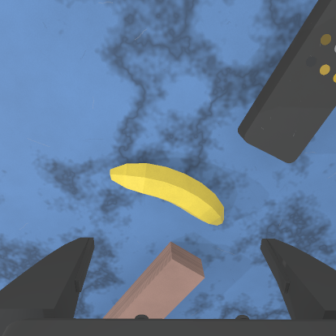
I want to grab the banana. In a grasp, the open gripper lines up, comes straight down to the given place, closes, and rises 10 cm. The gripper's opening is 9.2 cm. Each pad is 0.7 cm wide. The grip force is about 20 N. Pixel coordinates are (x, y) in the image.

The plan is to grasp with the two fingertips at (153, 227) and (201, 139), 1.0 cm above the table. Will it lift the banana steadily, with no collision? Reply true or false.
true
